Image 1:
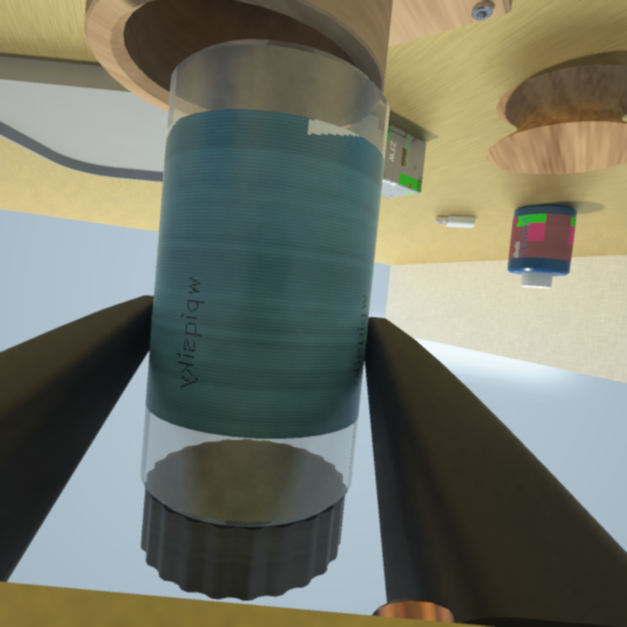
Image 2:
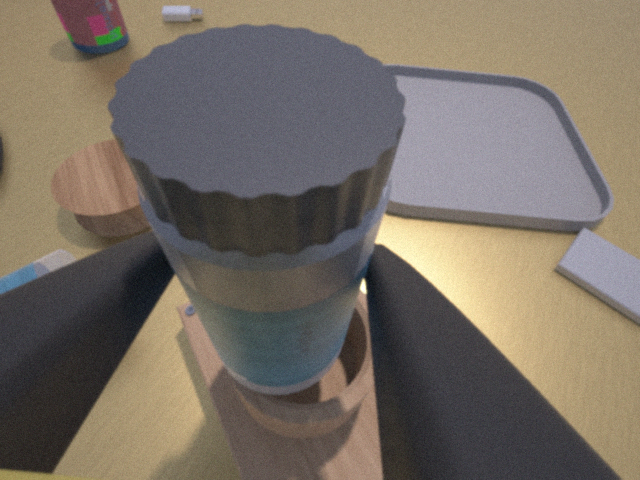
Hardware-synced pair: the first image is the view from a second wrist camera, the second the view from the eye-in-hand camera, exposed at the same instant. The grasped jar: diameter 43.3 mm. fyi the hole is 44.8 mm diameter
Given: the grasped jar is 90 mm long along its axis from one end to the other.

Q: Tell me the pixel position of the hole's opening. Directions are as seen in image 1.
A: (243, 83)
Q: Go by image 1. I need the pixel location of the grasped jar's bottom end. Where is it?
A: (283, 99)
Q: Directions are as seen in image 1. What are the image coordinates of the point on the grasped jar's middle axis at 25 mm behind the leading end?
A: (272, 222)
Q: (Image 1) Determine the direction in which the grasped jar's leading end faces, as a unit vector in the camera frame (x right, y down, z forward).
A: [0.10, -0.99, -0.05]
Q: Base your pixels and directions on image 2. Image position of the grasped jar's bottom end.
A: (281, 329)
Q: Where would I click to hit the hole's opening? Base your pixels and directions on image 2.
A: (304, 334)
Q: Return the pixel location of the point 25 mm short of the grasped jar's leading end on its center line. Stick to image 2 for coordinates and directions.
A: (278, 297)
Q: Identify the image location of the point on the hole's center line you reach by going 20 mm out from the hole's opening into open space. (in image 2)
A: (306, 310)
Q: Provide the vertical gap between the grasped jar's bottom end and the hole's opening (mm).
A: 2
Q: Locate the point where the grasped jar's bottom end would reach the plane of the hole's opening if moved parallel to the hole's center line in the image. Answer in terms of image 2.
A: (281, 332)
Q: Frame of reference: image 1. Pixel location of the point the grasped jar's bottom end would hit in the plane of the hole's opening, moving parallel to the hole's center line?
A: (284, 88)
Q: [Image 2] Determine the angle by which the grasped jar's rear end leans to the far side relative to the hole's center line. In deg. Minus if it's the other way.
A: 0
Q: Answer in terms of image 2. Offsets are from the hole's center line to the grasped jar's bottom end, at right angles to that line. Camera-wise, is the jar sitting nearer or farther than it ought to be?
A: farther
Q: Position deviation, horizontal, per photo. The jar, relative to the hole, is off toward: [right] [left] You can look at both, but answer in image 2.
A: Left
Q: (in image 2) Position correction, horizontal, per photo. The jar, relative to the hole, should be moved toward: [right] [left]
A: Right
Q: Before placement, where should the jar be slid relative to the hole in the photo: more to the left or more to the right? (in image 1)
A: It should be slid more to the left.
